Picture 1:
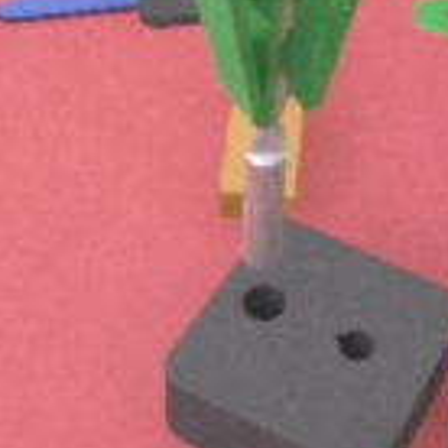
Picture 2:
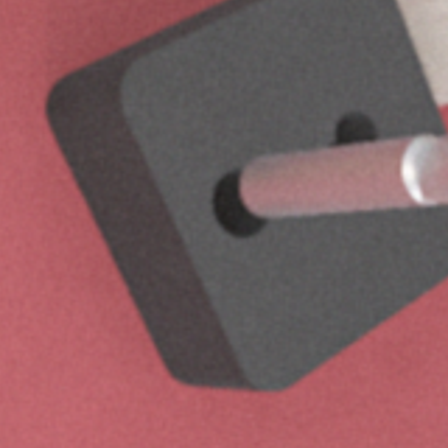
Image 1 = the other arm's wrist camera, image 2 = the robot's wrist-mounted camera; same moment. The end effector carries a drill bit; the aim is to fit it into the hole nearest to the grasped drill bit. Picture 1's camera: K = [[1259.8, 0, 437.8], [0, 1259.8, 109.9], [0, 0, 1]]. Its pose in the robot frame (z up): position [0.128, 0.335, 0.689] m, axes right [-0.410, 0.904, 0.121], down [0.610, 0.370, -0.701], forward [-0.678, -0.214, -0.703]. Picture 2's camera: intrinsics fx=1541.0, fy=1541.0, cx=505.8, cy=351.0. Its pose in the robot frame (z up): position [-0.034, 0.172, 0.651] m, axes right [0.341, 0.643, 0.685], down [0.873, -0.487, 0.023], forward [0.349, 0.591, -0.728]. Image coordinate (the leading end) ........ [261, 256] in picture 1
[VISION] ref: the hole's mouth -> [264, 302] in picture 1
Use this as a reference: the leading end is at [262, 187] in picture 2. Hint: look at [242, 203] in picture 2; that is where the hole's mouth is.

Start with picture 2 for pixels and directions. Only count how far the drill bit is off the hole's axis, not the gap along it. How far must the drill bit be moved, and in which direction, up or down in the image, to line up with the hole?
2 mm down
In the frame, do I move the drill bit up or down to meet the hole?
down
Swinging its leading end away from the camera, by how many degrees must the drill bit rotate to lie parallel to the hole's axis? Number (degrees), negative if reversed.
+1
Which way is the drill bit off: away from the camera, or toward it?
toward
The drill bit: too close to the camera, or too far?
Too close
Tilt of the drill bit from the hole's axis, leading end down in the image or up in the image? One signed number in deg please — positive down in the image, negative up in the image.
0
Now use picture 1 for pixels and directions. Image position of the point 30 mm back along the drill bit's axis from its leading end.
[267, 145]
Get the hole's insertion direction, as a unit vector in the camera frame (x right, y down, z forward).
[-0.12, 0.70, 0.70]
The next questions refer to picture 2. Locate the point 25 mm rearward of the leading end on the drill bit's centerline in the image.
[405, 172]
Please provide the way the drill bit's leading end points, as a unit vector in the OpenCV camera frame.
[-0.69, -0.02, 0.72]
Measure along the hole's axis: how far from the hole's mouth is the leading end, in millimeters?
9 mm
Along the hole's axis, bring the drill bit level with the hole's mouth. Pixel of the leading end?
[217, 191]
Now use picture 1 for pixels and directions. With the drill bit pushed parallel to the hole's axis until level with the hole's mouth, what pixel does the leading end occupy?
[260, 287]
